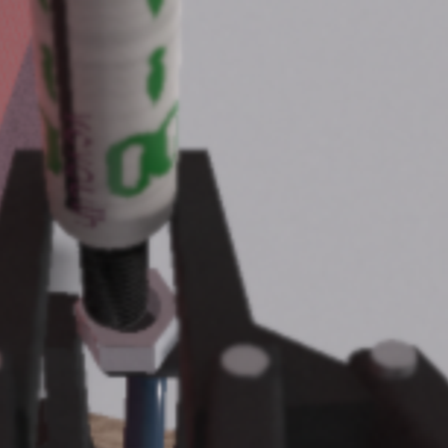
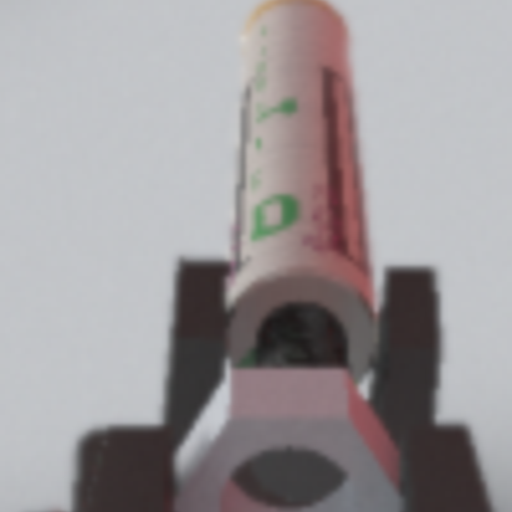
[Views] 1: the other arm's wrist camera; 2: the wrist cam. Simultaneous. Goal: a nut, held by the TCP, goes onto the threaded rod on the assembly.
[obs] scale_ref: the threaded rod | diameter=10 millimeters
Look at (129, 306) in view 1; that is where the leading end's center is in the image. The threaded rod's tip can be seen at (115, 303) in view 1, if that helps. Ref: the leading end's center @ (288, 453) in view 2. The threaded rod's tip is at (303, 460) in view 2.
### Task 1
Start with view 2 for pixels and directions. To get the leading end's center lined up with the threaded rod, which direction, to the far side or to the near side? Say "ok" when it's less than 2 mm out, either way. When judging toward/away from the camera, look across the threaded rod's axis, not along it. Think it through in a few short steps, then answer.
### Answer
Leading end at (288, 453), threaded rod at (303, 460)
Gap along the axis ≈ 18.0 mm
Pushed straight on, it lands at (288, 357)
Its miss has a component of 103.1 px to the near side
Scale that way ≈ 9.53 px/mm
Offset = 103.1 / 9.53 = 10.8 mm
Final answer: Far side
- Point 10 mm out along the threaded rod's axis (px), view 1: (116, 336)
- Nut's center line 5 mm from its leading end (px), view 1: (129, 321)
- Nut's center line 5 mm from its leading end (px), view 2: (288, 483)
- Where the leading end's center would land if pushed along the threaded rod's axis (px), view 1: (127, 245)
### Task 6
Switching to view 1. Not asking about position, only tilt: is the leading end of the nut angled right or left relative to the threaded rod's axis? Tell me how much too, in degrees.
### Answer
0 degrees
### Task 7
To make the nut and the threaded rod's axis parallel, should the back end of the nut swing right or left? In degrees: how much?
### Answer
0 degrees
